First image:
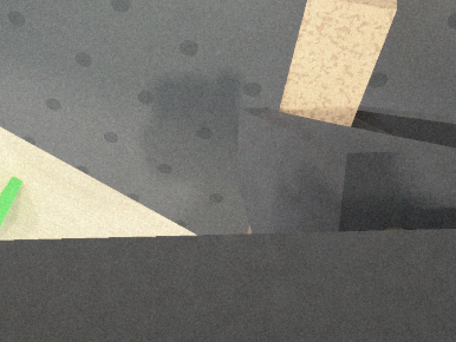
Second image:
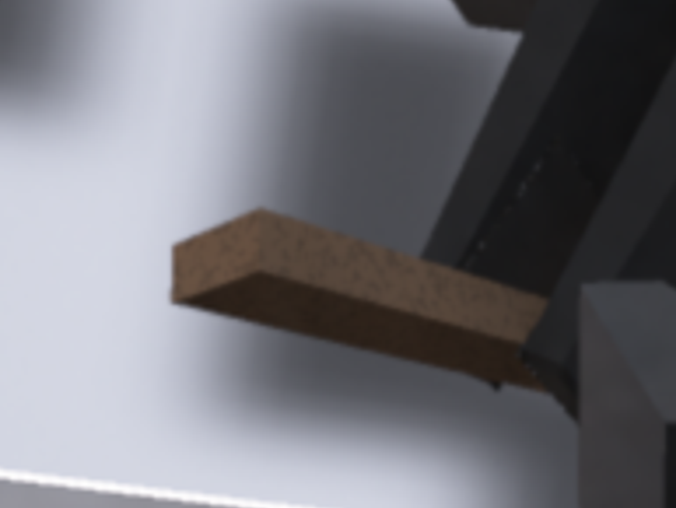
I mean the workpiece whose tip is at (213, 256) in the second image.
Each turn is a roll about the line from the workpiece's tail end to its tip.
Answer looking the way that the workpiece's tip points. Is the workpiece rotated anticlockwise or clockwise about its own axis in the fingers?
clockwise
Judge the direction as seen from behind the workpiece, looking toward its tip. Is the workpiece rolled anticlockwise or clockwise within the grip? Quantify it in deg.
clockwise, 28.2°
